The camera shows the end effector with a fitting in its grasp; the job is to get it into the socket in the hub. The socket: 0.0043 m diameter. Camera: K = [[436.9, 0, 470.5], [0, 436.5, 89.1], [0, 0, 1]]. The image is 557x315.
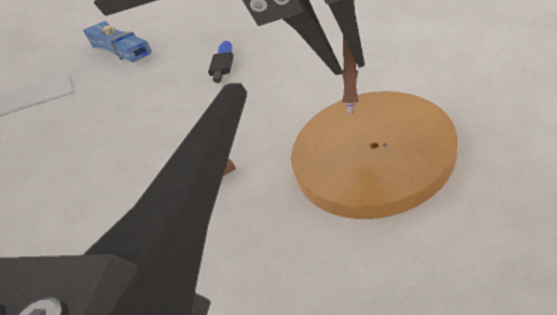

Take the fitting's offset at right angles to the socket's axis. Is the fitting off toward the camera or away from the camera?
away from the camera
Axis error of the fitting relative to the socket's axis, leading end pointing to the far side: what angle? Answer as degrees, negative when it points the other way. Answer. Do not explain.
-23
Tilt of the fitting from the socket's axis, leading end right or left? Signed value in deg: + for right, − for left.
-9
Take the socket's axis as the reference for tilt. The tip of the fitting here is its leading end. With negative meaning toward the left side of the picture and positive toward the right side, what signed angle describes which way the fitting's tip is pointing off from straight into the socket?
-9°
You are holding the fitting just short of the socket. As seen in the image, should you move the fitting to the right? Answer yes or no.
Yes
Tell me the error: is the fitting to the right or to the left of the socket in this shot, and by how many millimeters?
To the left, 8 millimeters
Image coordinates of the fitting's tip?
(350,113)
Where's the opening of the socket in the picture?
(374,145)
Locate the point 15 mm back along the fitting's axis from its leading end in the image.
(350,81)
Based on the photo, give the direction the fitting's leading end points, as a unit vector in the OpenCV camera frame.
[-0.05, 0.97, 0.23]
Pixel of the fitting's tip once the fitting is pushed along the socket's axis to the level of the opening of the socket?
(356,141)
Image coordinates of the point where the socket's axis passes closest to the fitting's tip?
(369,116)
